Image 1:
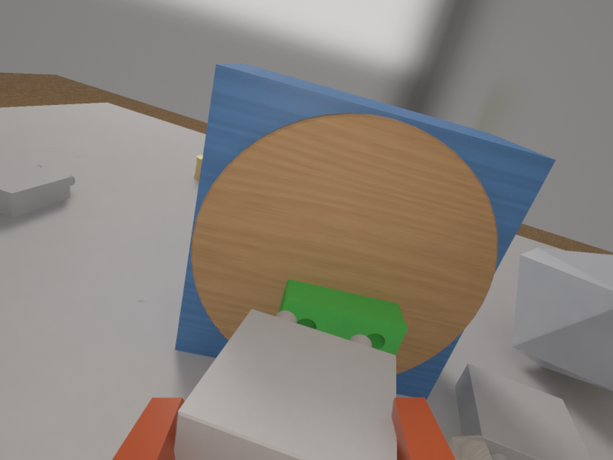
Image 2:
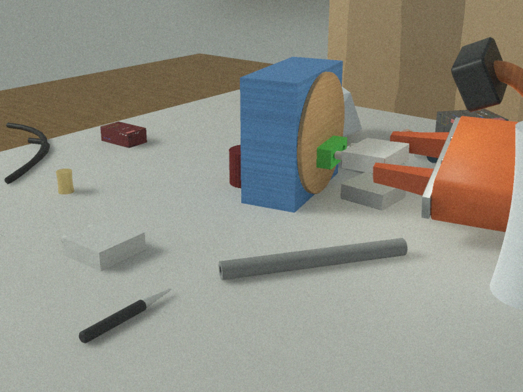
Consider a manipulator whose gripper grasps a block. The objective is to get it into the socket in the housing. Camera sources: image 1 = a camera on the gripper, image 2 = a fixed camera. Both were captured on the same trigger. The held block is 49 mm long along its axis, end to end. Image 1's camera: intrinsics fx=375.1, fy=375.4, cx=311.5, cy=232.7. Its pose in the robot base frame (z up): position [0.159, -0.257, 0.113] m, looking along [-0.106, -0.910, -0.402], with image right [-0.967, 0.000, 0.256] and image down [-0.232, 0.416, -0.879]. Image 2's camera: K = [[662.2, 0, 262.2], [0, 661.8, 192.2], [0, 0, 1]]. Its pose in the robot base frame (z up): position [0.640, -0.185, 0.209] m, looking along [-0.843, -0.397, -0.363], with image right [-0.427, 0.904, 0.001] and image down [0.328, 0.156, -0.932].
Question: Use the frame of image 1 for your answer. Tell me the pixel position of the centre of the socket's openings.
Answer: [340, 334]
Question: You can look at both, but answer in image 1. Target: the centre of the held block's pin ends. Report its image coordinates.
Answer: [323, 331]
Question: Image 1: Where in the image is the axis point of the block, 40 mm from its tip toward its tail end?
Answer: [288, 438]
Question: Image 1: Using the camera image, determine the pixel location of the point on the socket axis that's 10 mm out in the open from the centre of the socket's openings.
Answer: [342, 356]
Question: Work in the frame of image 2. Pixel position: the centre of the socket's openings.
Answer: [339, 153]
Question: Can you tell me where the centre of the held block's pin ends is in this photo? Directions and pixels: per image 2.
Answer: [343, 150]
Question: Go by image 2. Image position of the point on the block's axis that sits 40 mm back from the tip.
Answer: [387, 157]
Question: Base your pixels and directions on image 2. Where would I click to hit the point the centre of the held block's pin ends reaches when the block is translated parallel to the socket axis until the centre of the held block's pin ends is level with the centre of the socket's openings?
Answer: [336, 149]
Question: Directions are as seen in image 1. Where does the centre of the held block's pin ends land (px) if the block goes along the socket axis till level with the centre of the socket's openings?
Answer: [322, 318]
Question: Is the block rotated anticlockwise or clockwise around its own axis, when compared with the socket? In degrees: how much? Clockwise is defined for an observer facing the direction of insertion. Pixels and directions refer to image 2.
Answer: Anticlockwise, 2.3°
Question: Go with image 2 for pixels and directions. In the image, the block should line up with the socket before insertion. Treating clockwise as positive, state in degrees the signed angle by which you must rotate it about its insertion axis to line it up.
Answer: +2.3°
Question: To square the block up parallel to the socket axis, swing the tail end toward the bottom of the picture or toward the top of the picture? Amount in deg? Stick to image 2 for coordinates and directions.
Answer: Up, 0.9°
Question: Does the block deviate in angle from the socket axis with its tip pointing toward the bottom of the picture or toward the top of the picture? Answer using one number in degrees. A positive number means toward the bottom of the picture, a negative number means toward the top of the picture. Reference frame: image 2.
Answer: -0.9
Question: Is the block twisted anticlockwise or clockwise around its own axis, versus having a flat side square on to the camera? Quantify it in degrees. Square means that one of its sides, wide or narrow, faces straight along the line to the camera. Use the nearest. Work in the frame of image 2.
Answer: Anticlockwise, 21.1°
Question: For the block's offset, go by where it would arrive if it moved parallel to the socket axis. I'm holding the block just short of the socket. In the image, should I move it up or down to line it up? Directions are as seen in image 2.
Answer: down
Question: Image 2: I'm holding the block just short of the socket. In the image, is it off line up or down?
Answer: up
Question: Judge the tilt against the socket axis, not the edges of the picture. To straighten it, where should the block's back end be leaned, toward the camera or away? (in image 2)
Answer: It should be leaned away from the camera.
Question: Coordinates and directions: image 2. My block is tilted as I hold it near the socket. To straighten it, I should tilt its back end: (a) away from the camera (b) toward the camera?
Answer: a
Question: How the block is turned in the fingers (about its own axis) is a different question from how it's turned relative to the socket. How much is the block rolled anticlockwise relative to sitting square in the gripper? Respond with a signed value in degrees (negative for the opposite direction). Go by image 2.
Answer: -13.2
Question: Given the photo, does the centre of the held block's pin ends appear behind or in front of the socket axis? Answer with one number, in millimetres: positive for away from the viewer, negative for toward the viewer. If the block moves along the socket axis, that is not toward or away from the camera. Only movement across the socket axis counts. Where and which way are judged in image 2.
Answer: -8.6
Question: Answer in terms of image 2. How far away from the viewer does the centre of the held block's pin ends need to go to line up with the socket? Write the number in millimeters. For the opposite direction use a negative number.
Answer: 8.6
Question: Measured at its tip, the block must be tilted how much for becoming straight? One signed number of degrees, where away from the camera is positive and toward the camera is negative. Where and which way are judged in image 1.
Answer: -7.6°
